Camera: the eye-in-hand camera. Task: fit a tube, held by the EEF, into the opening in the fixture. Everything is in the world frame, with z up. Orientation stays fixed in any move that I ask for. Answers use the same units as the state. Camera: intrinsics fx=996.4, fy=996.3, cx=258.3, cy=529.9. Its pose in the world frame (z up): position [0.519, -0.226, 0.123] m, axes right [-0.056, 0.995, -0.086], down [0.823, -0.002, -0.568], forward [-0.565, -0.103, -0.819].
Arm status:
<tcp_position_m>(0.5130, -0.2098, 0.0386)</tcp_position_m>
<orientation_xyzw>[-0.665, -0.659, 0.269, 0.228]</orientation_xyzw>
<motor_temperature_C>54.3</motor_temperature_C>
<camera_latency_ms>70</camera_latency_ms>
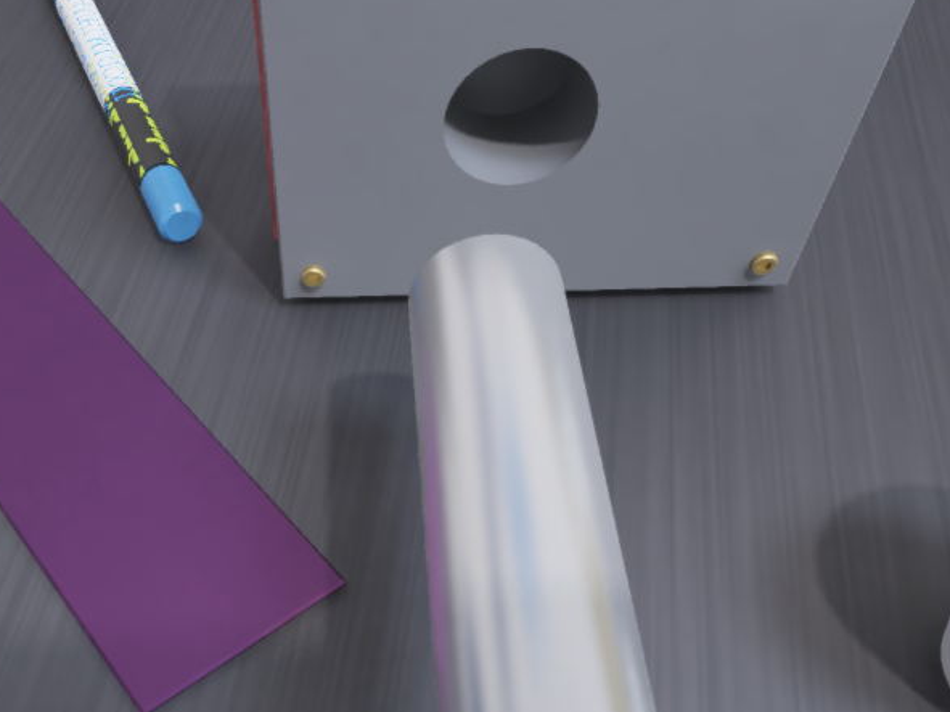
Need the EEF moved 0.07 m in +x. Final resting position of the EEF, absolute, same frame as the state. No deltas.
(0.5830, -0.2098, 0.0386)
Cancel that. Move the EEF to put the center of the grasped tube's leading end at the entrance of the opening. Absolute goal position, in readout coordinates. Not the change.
(0.4757, -0.2021, 0.0381)
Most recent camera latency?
70 ms
